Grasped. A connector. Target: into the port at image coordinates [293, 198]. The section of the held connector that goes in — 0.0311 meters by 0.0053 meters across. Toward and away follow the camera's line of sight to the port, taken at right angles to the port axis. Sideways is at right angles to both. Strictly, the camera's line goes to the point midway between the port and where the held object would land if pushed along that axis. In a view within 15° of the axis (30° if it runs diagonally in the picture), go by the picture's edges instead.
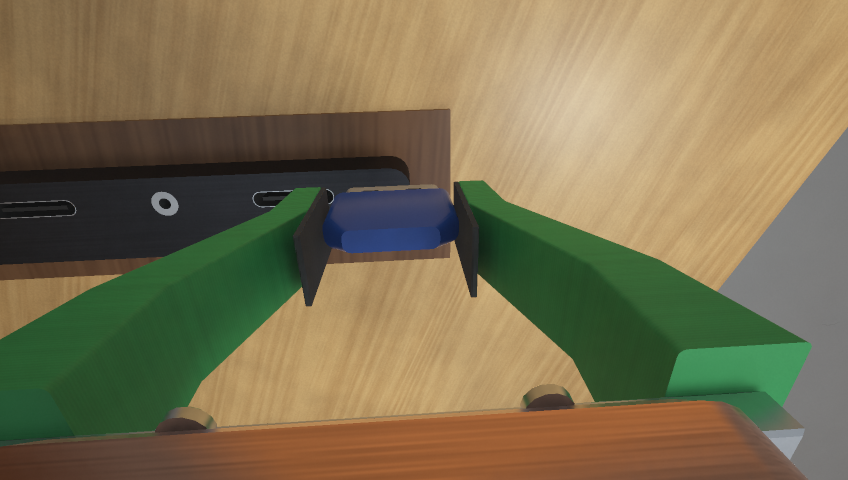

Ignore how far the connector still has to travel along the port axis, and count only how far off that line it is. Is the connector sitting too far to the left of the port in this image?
No

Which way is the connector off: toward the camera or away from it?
Toward the camera, 27.6 mm.

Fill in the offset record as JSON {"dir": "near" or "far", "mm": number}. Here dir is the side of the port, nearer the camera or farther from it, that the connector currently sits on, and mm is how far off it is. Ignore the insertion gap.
{"dir": "near", "mm": 27.6}

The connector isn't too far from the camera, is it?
No, it isn't.
